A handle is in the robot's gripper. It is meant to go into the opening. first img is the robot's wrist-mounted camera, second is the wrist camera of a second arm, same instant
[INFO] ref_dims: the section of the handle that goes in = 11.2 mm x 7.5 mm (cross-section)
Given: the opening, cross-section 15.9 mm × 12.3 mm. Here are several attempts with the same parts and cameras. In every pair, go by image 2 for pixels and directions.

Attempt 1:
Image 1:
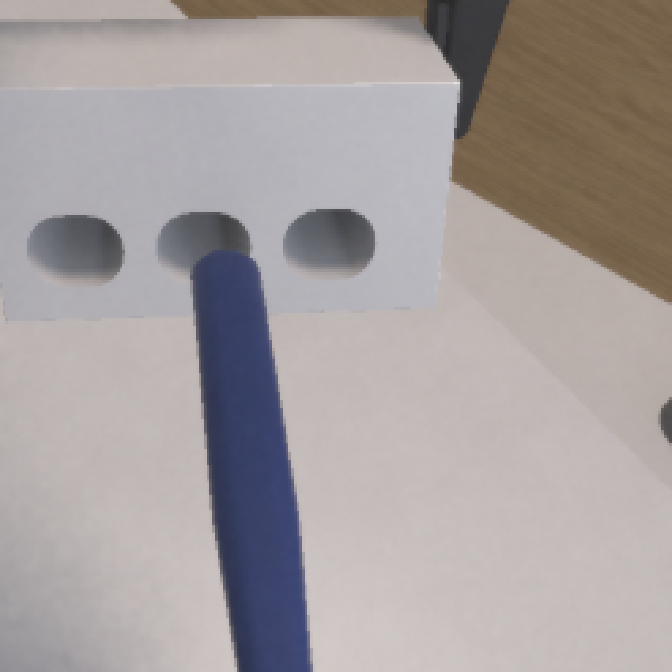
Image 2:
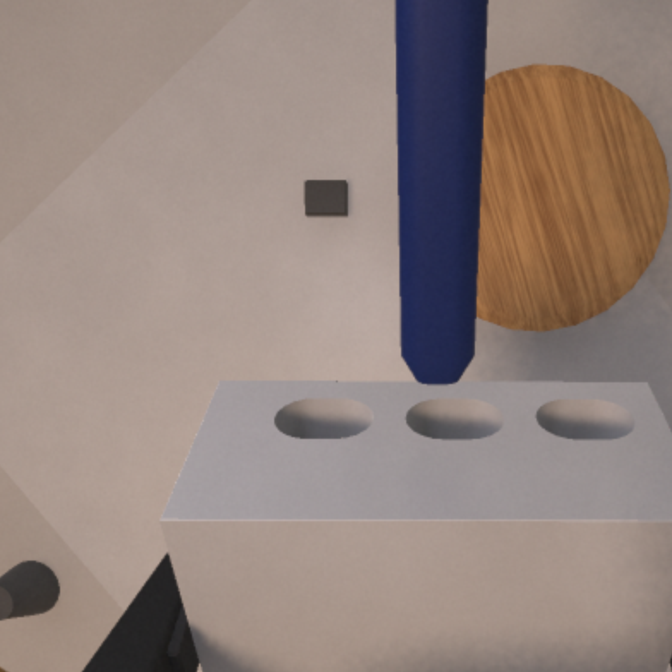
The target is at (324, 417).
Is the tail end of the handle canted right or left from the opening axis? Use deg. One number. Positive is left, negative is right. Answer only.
0

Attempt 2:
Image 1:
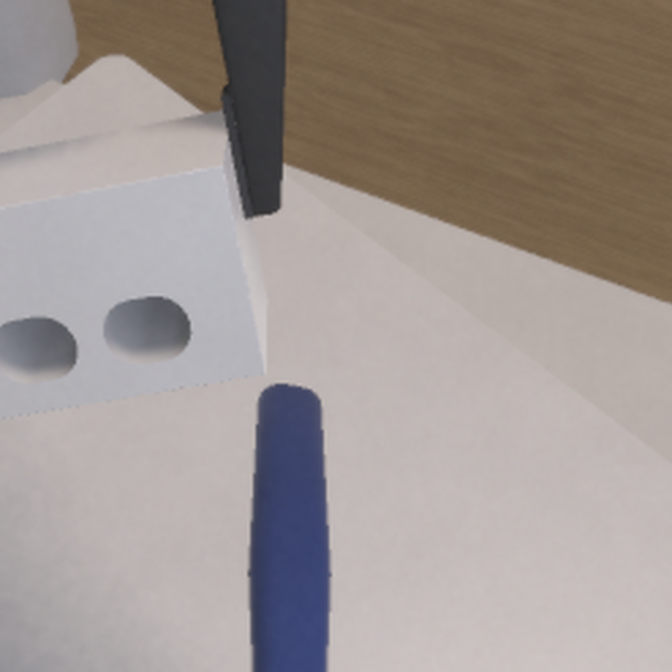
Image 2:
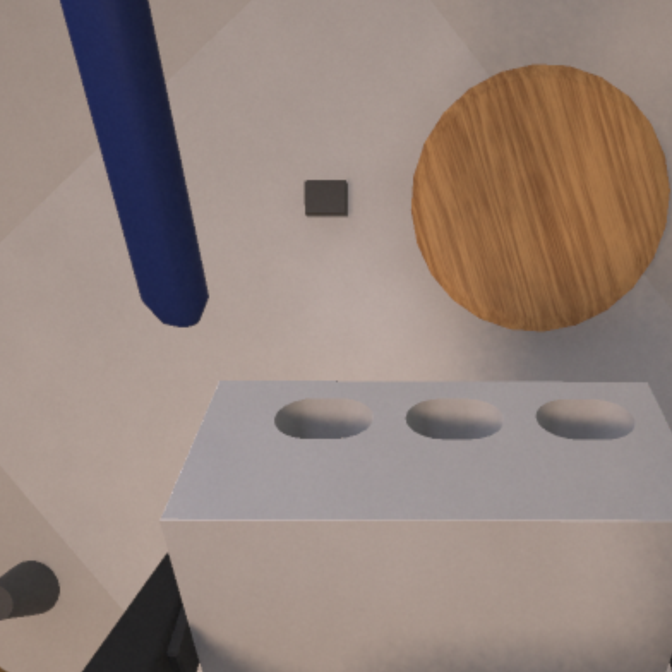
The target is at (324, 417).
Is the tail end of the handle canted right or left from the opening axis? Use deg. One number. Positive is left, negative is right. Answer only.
1
